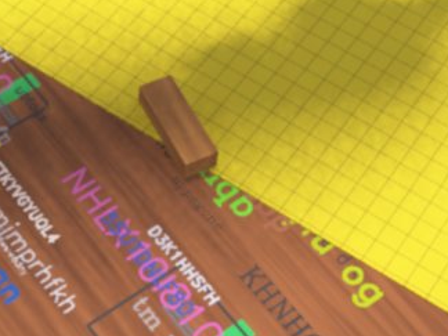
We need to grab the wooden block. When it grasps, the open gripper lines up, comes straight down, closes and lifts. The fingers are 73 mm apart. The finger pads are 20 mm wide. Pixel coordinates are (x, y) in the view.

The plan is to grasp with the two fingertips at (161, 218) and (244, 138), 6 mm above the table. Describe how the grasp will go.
It slips out as the fingers close.
